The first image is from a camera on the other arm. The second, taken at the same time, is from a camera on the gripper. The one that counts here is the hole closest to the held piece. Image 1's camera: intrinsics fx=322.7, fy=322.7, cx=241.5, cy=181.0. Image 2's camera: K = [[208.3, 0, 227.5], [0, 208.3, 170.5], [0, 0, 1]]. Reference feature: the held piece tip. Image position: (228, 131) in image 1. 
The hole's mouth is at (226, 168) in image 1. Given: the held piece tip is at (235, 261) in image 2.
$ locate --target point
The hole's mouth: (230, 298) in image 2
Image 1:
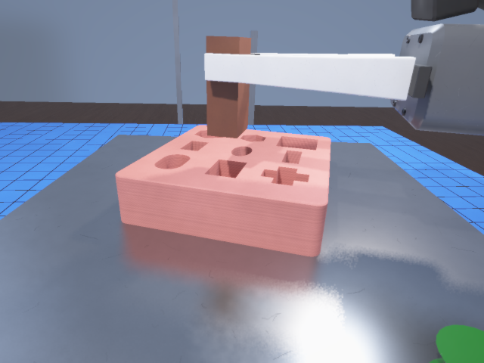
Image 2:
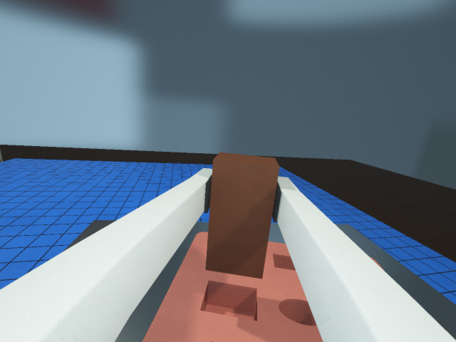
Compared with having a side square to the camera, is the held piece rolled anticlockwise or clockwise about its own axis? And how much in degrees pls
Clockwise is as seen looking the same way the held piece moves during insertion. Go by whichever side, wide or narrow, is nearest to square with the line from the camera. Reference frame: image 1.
Clockwise, 16 deg
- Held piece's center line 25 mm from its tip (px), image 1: (228, 99)
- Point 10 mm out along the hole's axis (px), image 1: (226, 156)
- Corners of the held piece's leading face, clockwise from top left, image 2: (212, 247), (260, 254), (262, 279), (205, 270)
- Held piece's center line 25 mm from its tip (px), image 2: (238, 227)
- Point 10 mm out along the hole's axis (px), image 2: (231, 286)
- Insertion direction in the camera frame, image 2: [-0.09, 0.96, 0.26]
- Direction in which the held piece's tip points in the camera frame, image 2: [-0.09, 0.96, 0.26]
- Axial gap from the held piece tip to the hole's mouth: 3.11 cm
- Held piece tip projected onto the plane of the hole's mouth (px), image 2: (230, 299)
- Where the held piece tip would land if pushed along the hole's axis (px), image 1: (227, 168)
